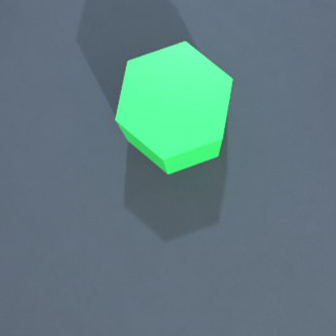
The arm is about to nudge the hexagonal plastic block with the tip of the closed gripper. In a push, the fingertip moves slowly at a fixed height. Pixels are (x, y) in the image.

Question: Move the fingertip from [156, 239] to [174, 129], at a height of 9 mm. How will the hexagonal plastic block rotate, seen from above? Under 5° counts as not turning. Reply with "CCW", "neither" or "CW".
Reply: neither
